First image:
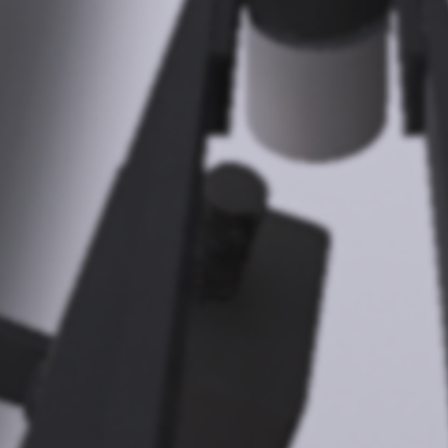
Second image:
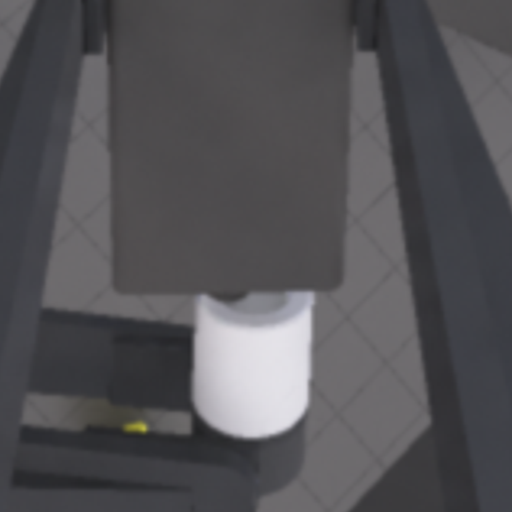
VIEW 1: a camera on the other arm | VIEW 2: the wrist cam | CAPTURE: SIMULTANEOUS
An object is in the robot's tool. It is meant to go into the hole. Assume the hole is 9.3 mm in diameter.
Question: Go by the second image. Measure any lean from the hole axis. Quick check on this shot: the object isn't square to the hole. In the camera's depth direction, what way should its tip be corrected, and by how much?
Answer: Toward the camera, 16.4°
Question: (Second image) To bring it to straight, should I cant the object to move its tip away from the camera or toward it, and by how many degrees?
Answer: Tip toward the camera, 16.4°
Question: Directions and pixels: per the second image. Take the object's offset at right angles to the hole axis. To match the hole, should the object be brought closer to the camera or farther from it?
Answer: Farther
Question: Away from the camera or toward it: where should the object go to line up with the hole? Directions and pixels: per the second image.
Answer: Away from it
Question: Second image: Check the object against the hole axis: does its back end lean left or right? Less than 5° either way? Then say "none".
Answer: none
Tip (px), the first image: [237, 184]
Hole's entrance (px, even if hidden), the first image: [317, 115]
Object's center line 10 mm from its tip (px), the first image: [213, 254]
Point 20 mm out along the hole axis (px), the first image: [315, 259]
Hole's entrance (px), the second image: [254, 290]
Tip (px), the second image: [228, 278]
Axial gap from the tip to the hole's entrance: 7 mm
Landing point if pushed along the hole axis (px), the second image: [226, 330]
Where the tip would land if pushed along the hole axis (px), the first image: [237, 133]
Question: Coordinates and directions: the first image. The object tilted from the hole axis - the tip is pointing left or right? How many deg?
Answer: 16.4° right
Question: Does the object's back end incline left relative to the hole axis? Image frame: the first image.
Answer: Yes
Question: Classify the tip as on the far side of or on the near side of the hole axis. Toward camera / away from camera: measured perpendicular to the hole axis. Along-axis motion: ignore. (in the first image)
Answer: Near side
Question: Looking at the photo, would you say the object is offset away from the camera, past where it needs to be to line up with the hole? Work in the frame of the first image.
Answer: No
